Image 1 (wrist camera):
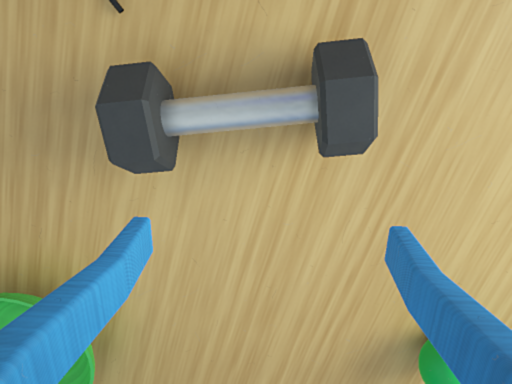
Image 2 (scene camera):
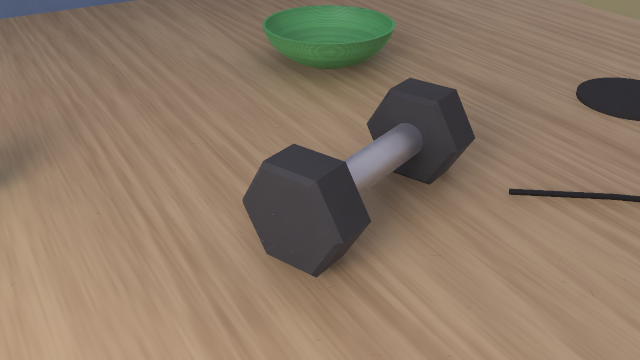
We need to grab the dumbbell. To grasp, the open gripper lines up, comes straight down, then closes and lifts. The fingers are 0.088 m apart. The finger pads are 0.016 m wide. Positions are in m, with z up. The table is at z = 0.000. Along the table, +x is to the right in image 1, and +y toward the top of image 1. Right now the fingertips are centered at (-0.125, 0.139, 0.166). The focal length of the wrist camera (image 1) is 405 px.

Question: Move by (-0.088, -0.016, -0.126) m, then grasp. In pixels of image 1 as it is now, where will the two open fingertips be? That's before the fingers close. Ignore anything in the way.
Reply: (79, 164) and (206, 168)

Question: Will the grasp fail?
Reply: Yes

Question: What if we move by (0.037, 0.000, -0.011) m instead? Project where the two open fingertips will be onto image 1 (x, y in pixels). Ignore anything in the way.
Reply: (251, 224) and (475, 232)

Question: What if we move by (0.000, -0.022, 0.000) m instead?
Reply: (157, 283) and (379, 292)

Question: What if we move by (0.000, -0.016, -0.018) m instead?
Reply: (166, 247) and (371, 255)

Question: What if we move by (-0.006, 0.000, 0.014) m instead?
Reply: (122, 255) and (378, 265)

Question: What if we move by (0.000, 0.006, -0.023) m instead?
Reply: (165, 197) and (374, 204)

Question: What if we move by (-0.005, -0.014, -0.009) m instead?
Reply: (149, 255) and (363, 263)

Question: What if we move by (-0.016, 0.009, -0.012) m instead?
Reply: (117, 201) and (339, 208)
